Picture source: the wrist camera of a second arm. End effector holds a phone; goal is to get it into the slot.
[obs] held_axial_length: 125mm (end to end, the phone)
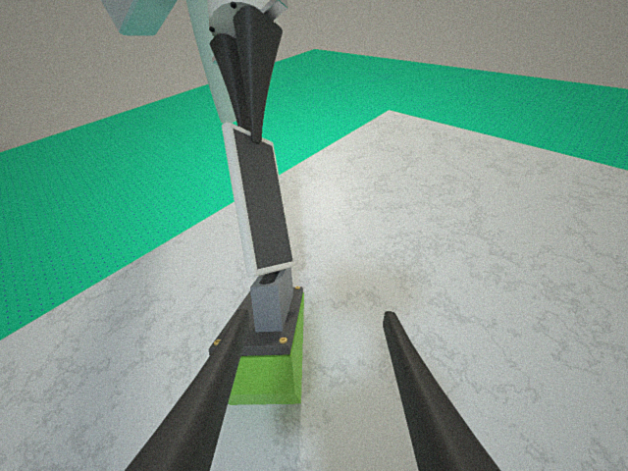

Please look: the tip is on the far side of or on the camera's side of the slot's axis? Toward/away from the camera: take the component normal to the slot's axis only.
Camera's side
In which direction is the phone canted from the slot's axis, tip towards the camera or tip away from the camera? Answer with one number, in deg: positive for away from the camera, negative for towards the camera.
-16
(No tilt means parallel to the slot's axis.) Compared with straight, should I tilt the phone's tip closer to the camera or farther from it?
Farther from the camera.
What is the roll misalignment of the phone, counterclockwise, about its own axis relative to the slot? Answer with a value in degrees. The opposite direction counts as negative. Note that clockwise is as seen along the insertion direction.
-24
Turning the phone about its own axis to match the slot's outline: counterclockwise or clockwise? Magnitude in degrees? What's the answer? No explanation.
Counterclockwise, 24°
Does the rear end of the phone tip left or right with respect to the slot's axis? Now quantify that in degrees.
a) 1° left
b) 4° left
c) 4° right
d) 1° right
b
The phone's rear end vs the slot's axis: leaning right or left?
Left
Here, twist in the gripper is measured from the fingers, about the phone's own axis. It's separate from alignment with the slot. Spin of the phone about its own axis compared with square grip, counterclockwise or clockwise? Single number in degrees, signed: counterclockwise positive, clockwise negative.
12
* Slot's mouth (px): (273, 271)
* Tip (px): (273, 271)
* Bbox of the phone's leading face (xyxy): [249, 266, 293, 277]
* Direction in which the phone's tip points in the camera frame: [0.18, 0.98, -0.06]
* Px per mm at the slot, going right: 1.1
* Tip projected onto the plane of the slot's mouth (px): (274, 277)
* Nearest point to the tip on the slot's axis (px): (272, 265)
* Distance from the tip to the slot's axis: 17.4 mm
